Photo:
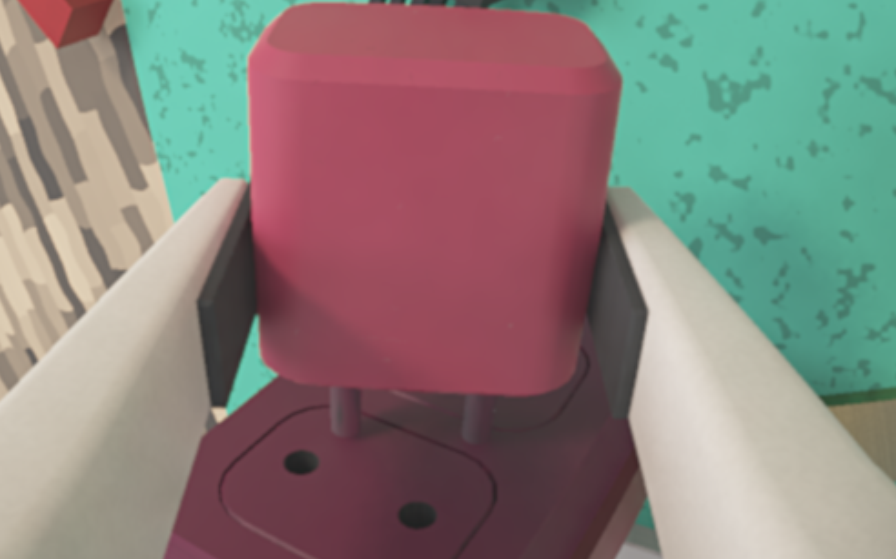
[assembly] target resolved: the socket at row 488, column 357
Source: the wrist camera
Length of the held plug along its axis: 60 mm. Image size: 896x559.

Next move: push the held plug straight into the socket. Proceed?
No. Swing the held plug's tail end 2 deg to the left, pivoting on its tip. Roll it 29 deg clockwise, as seen from its tail end. Shift the held plug 7.6 mm to the left and 10.8 mm toward the viewer. Then push it straight in.
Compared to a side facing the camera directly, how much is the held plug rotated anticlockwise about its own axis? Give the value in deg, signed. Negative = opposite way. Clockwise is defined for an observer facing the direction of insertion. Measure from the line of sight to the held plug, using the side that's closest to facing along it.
1
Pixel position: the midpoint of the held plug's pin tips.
(411, 433)
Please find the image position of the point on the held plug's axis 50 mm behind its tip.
(432, 113)
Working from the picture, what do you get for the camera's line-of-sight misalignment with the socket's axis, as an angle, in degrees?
44 deg
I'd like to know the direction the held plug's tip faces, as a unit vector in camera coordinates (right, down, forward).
[-0.03, 0.91, 0.42]
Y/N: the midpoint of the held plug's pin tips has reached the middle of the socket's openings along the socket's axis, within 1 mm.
yes
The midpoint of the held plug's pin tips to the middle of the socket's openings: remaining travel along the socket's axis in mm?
0.6 mm
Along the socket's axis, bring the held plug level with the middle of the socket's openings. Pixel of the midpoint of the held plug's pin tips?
(411, 436)
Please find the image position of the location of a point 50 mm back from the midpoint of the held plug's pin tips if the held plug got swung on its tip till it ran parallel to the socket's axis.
(416, 109)
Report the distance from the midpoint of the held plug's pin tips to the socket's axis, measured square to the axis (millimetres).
13.2 mm
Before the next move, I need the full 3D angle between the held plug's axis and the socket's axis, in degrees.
2 deg
